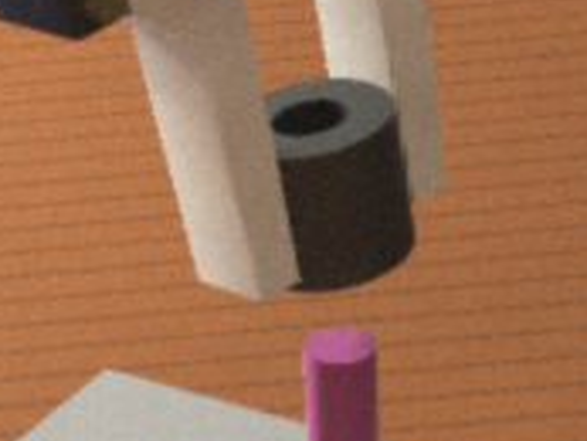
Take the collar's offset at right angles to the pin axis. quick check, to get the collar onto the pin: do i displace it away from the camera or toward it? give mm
toward the camera, 6.1 mm

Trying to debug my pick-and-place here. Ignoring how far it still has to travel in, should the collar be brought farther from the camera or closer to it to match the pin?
Closer

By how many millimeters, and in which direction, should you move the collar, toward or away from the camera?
6.1 mm toward the camera

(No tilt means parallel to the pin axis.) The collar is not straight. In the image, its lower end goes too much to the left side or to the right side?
right

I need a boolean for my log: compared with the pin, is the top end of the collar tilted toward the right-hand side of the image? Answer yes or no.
no
